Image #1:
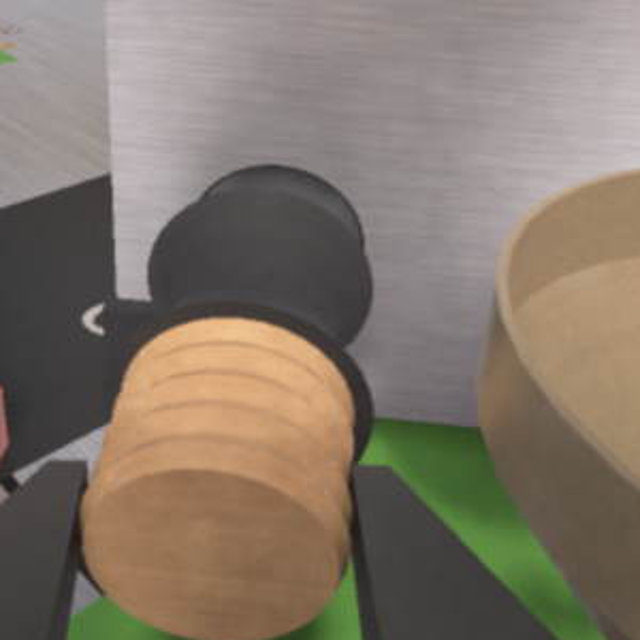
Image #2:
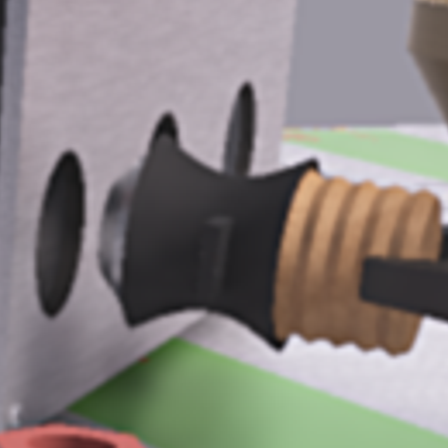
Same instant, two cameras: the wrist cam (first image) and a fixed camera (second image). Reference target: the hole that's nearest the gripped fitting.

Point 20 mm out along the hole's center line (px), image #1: (262, 307)
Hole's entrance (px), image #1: (274, 246)
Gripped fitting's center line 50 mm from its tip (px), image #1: (222, 488)
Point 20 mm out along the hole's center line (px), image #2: (159, 245)
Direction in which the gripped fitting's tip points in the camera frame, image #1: [0.10, -0.52, 0.85]
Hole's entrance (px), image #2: (61, 234)
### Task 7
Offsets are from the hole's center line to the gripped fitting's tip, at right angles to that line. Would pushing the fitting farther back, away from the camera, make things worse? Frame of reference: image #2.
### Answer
No
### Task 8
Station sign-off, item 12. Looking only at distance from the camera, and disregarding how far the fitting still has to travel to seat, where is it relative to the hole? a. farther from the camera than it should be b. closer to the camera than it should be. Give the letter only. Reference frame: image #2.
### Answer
b
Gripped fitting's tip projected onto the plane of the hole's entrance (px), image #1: (269, 232)
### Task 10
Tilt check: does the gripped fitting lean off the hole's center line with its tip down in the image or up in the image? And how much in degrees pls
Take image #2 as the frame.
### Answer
Up, 2.6°
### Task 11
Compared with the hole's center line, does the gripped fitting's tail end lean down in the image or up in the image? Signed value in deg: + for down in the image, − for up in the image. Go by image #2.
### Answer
2.6
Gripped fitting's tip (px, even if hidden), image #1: (263, 262)
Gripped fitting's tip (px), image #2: (112, 226)
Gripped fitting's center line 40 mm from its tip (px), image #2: (314, 258)
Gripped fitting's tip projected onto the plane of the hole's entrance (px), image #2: (60, 221)
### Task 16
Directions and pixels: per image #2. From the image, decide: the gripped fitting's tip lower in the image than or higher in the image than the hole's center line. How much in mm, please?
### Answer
Higher, 2.5 mm
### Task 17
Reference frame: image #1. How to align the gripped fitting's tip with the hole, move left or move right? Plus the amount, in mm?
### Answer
Right, 1.3 mm
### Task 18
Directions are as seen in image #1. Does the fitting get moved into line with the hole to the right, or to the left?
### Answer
right
